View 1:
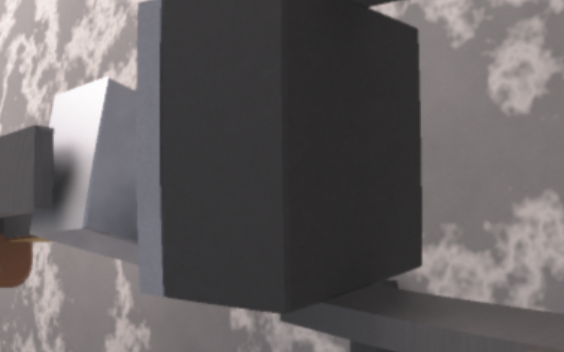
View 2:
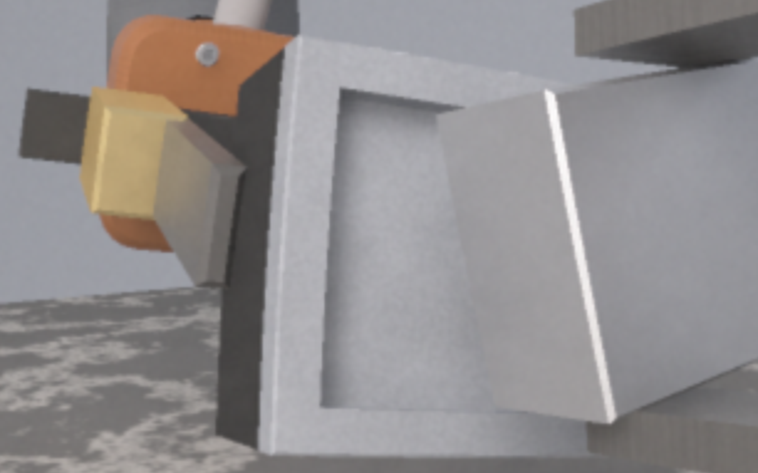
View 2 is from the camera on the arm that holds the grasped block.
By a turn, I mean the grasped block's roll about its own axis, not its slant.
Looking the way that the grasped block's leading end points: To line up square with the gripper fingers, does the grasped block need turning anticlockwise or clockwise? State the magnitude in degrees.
Clockwise, 11°
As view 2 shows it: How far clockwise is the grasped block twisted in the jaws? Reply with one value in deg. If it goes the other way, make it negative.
-11
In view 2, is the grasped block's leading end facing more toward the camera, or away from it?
Away
